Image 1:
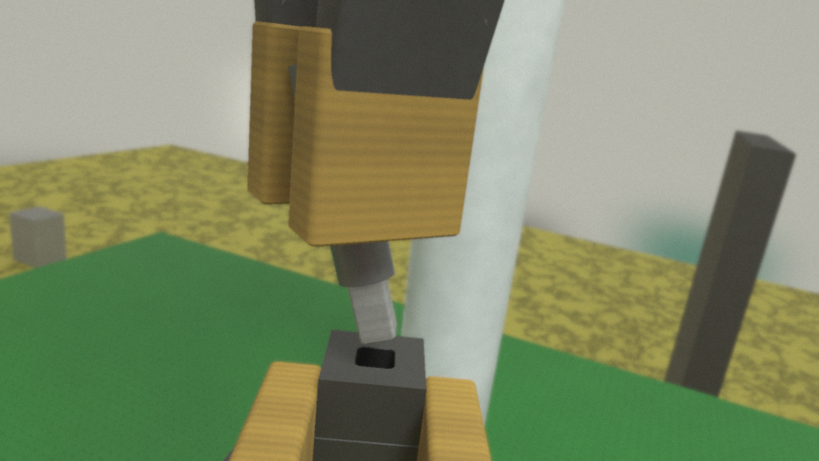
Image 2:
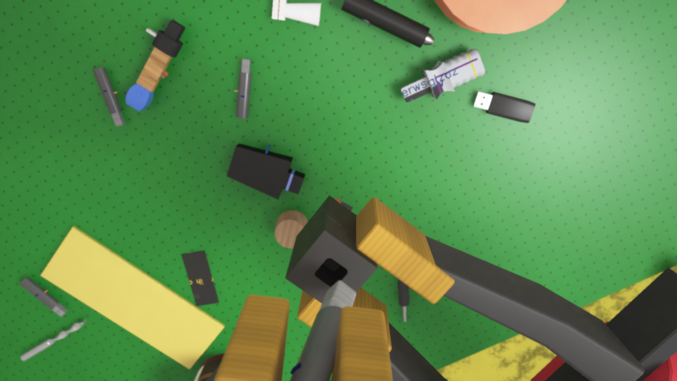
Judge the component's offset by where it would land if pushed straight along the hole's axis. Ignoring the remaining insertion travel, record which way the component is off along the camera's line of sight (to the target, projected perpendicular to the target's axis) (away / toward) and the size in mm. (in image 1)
Toward, 3.7 mm

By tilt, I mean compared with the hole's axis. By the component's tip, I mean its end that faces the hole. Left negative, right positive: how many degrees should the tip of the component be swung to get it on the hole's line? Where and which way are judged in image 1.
-17°

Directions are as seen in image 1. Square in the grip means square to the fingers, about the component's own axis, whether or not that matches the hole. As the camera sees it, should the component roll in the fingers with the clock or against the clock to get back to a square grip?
against the clock

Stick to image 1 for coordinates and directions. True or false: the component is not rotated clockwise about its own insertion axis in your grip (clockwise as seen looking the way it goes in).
False

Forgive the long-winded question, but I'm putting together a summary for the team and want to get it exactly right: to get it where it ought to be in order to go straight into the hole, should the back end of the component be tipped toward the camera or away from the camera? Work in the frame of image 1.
Toward

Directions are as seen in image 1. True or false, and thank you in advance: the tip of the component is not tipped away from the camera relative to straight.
True

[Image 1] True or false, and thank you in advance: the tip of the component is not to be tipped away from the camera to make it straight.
False
